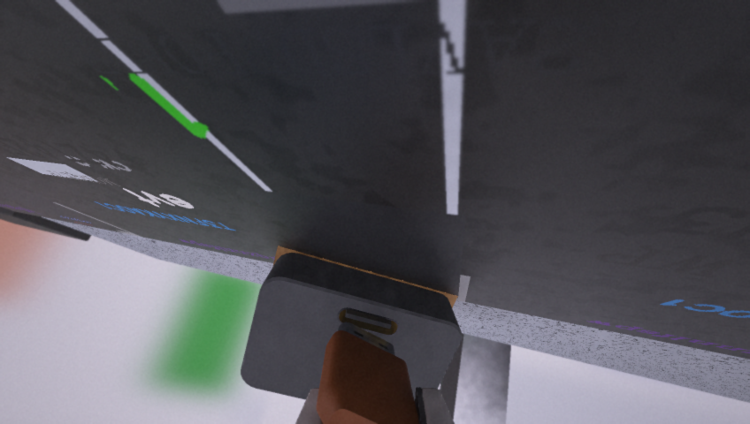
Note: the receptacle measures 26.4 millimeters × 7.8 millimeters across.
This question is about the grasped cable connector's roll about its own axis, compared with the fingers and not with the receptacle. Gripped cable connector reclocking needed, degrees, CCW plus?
+30.4°

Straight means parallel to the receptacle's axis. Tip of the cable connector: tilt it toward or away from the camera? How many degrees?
Toward, 7.3°

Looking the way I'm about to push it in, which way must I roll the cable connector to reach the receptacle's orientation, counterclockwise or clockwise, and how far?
Counterclockwise, 12.8°.

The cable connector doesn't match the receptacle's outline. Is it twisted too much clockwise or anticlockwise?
clockwise

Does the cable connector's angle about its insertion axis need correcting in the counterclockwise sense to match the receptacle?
Yes.

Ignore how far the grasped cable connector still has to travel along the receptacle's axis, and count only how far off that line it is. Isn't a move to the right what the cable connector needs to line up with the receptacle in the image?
Yes

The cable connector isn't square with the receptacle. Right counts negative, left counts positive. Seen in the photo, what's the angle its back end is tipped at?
-1.9°

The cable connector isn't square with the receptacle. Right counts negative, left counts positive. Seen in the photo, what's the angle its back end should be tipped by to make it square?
1.9°

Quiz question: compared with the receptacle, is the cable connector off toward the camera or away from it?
Away from it
